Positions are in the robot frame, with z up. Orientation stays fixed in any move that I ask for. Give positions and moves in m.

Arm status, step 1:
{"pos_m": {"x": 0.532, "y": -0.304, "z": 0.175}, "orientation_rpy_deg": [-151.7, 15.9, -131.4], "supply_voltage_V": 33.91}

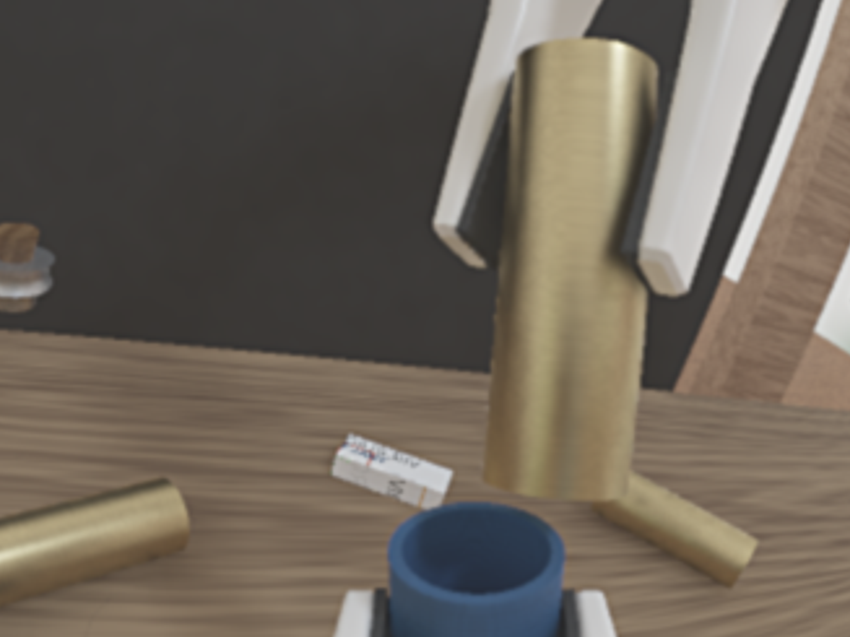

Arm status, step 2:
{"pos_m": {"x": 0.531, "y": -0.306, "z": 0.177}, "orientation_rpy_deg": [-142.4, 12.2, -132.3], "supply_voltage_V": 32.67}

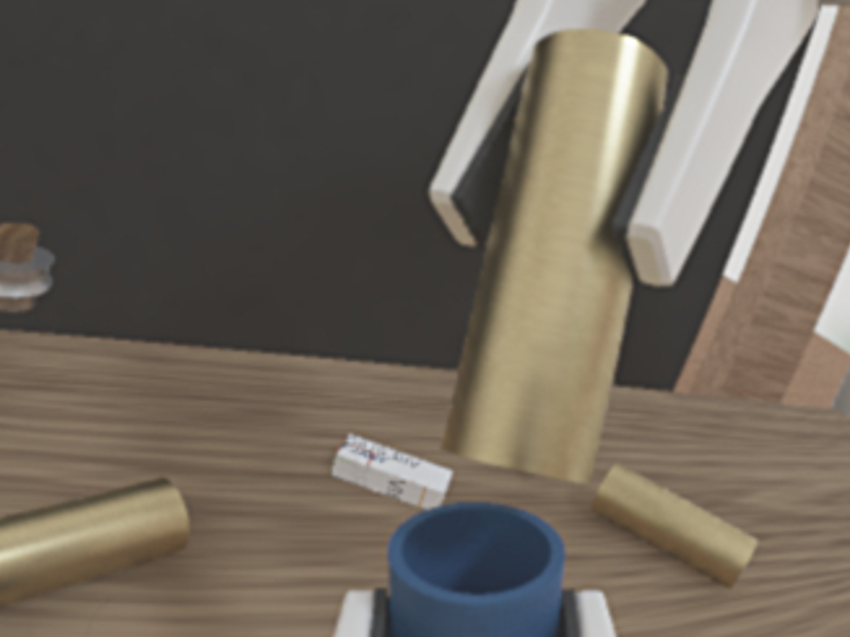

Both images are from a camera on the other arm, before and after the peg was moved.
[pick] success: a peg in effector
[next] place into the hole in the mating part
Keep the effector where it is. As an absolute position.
{"x": 0.531, "y": -0.306, "z": 0.177}
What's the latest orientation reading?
[-142.4, 12.2, -132.3]
